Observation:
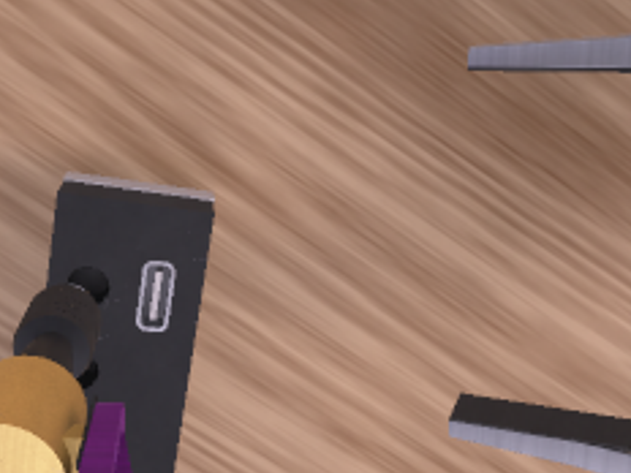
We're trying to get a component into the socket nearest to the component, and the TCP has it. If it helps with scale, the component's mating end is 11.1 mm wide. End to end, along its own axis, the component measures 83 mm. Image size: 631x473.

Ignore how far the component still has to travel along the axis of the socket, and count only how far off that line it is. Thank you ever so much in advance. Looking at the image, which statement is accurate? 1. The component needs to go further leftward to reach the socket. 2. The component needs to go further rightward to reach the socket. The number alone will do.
2
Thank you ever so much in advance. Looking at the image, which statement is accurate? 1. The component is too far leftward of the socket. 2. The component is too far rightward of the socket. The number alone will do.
1
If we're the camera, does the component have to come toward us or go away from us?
away from us
